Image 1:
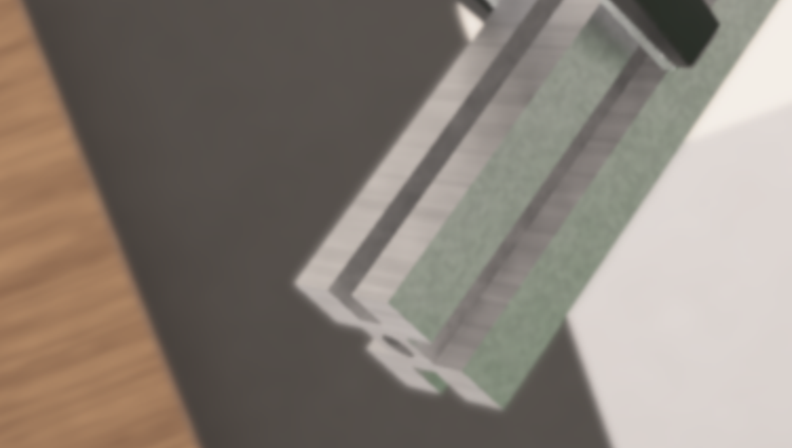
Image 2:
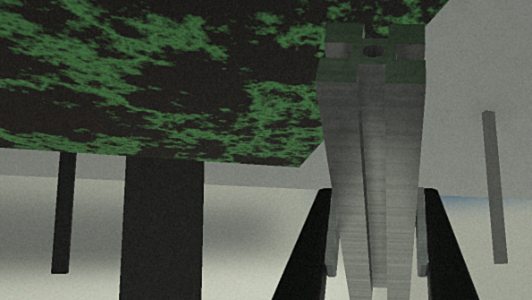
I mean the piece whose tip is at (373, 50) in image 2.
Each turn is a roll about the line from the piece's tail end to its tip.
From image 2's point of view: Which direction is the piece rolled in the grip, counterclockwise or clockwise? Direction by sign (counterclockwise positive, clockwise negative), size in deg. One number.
-2
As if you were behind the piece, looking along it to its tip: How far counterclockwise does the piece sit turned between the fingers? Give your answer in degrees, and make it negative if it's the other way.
2
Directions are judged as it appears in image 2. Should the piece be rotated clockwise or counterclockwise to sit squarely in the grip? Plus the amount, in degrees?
2° counterclockwise
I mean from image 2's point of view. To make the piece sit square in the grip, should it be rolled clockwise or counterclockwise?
counterclockwise
